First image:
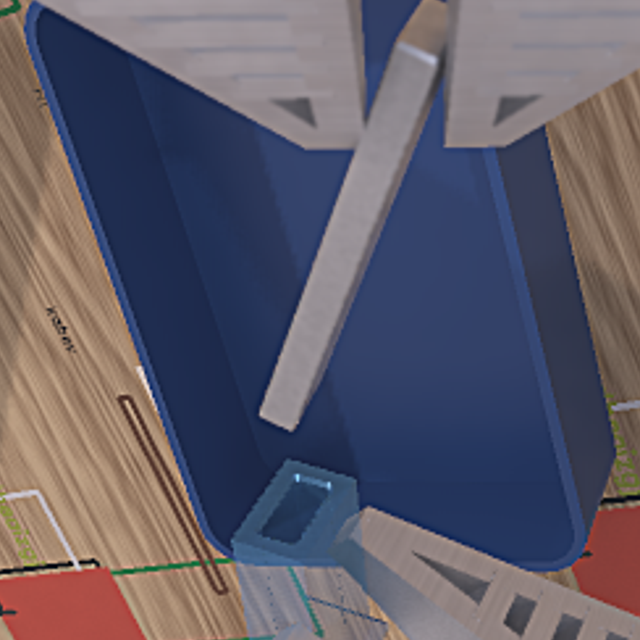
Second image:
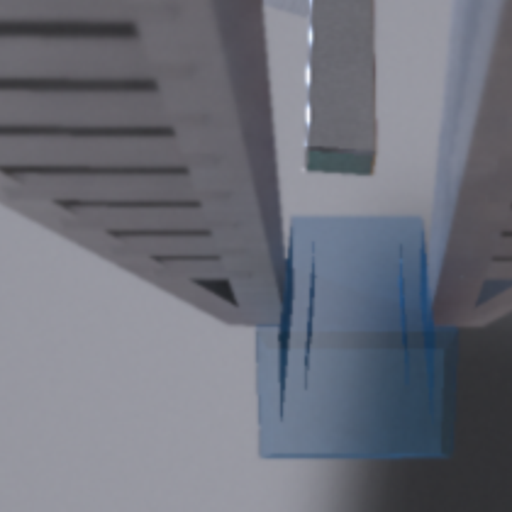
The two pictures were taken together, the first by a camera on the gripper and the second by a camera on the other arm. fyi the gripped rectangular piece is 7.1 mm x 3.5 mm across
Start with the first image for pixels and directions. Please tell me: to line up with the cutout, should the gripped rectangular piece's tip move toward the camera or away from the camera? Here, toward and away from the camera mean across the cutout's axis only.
Away
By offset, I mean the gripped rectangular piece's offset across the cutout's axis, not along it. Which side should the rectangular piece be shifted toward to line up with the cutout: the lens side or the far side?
the far side
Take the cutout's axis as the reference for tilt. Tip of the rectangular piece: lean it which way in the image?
Right
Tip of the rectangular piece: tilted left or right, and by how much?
Left by 18°
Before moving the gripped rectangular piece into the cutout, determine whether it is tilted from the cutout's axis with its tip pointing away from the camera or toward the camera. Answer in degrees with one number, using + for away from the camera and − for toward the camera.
13
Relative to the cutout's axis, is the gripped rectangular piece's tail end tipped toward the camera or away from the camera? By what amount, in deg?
Toward, 13°
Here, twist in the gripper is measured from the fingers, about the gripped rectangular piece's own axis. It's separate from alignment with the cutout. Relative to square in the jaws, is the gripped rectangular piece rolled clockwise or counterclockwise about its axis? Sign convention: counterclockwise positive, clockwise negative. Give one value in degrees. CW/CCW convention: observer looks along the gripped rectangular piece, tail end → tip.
-20
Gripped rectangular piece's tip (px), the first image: (290, 398)
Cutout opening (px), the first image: (294, 508)
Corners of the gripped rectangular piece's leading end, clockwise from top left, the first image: (288, 363), (321, 379), (291, 434), (256, 417)
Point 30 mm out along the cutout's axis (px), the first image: (261, 269)
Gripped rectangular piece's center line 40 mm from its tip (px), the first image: (416, 69)
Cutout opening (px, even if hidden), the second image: (357, 255)
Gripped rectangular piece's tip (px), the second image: (340, 163)
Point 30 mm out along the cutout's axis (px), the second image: (357, 140)
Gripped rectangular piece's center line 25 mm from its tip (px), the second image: (341, 13)
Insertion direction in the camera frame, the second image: [0.03, 0.46, -0.89]
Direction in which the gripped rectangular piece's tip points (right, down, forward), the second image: [0.03, 0.76, -0.65]
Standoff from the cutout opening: 17 mm
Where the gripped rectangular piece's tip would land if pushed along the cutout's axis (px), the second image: (337, 232)
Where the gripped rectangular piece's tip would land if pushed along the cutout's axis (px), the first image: (307, 527)
